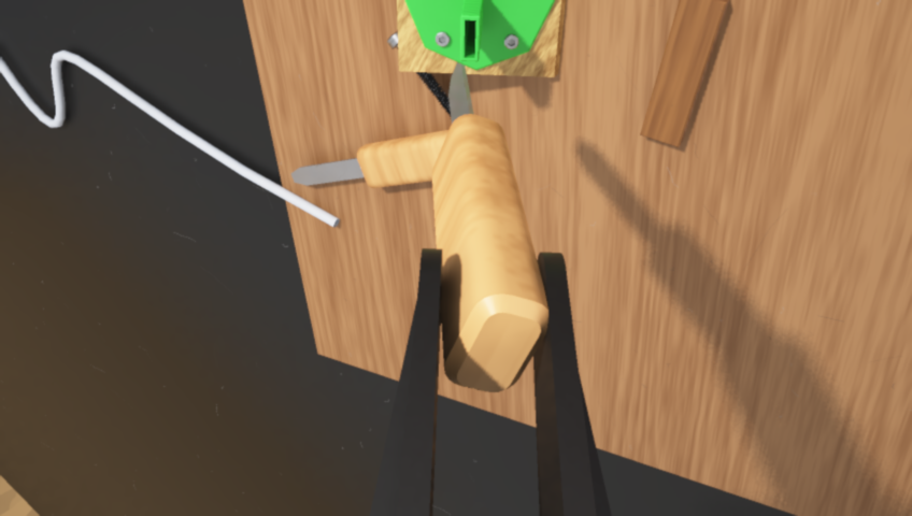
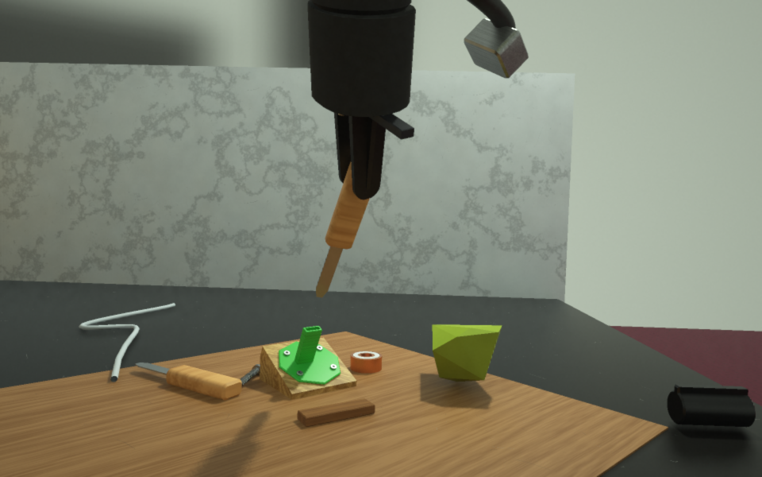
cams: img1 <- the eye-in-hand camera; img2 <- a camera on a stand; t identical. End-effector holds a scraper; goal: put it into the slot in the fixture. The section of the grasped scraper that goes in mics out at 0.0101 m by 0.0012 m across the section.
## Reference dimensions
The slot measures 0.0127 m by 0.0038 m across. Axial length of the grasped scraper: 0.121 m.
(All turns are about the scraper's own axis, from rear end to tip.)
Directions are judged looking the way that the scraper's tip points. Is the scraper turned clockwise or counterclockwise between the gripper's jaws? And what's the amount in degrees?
Clockwise, 20°
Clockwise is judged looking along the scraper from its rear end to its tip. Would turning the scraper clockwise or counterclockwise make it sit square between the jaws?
Counterclockwise
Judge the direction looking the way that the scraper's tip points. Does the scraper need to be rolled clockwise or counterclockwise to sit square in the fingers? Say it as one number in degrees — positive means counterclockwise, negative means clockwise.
20
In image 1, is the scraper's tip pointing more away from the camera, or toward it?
Away
